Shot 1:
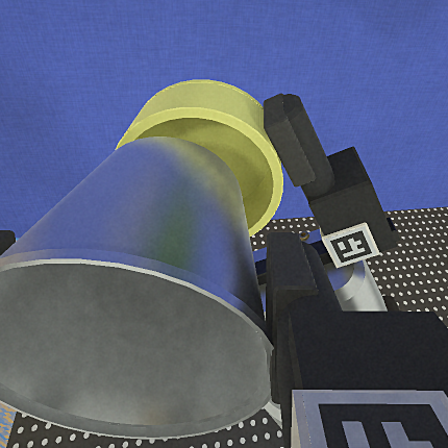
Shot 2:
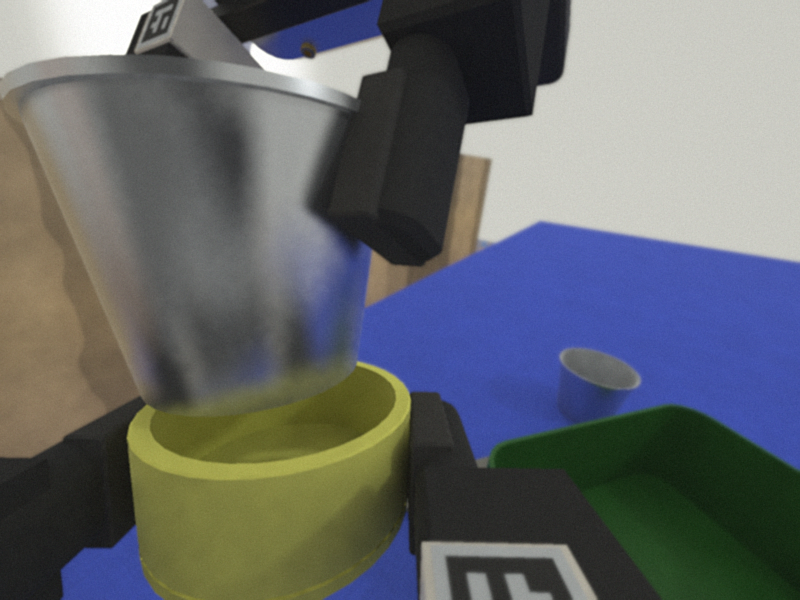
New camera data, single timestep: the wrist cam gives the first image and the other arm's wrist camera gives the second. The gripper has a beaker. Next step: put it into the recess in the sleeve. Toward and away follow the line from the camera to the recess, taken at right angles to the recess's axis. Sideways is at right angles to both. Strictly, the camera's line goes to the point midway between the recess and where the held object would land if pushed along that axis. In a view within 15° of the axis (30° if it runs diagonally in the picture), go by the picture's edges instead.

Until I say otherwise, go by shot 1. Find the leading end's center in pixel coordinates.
[170, 197]
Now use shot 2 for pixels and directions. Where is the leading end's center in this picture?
[260, 366]
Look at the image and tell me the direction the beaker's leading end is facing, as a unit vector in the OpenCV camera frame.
[0.02, 0.98, 0.19]
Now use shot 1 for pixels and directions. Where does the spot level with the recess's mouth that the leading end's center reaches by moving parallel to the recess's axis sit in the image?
[173, 186]
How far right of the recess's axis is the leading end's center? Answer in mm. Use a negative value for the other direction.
-7.4
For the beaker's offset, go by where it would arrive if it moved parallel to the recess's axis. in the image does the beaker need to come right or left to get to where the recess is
right
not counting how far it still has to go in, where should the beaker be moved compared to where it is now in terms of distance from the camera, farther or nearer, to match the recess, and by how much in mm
nearer, 2.5 mm
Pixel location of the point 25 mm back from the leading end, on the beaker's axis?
[149, 260]
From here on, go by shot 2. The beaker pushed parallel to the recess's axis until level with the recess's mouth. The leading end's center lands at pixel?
[261, 388]
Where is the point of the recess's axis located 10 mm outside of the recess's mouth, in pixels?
[284, 353]
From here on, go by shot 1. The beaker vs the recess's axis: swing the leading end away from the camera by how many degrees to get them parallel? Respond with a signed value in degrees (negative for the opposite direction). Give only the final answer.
3
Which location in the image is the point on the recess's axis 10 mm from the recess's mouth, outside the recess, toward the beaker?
[192, 205]
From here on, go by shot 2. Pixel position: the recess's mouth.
[285, 395]
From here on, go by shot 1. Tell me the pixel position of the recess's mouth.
[197, 186]
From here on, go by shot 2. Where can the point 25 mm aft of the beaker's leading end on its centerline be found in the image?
[249, 261]
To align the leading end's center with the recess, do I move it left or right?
Right
